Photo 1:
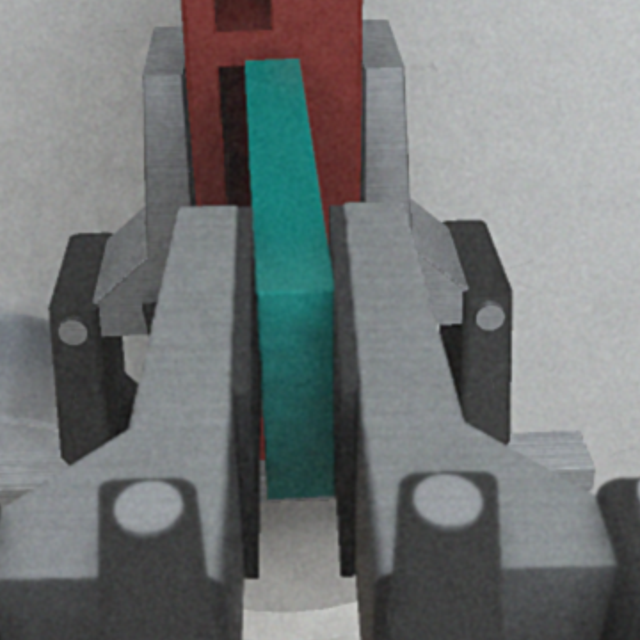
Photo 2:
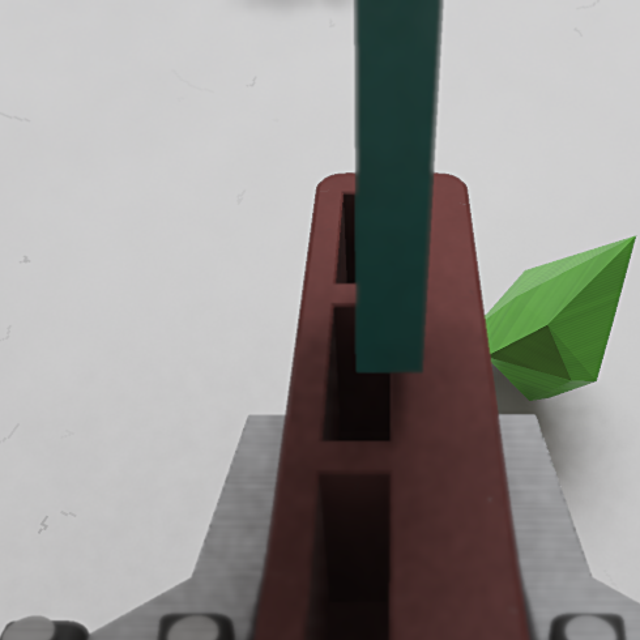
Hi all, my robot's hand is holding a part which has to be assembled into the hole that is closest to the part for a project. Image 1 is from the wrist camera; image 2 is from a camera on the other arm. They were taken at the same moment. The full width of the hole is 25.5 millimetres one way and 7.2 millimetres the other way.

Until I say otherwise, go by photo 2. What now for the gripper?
Swing the part's rear end 3° towards the camera, pivoting on its leading end. Move the part 3.6 mm left and 3.3 mm towards the camera. Then push it straight in.
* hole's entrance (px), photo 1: (249, 151)
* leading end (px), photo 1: (275, 147)
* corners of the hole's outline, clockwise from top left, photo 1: (218, 67), (272, 66), (278, 227), (228, 229)
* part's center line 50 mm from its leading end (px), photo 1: (296, 377)
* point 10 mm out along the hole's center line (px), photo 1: (249, 188)
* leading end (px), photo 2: (389, 310)
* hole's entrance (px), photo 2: (359, 365)
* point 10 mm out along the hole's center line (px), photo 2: (356, 291)
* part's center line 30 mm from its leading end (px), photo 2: (396, 23)
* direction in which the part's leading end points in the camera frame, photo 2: [-0.02, 0.75, 0.66]
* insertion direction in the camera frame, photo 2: [0.00, 0.72, 0.70]
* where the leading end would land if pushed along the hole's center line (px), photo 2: (389, 348)
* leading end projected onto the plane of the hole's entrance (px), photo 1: (274, 128)
